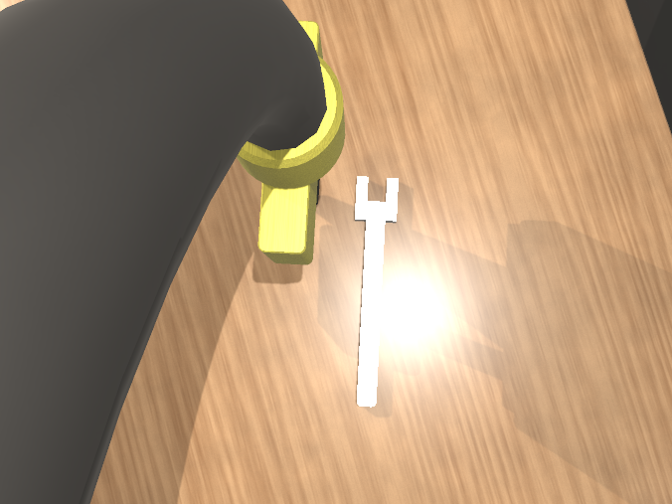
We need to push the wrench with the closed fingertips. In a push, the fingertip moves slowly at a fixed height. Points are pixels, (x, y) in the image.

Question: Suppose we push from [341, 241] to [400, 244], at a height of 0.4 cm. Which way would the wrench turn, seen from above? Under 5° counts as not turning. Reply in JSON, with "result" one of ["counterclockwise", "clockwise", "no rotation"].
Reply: {"result": "clockwise"}
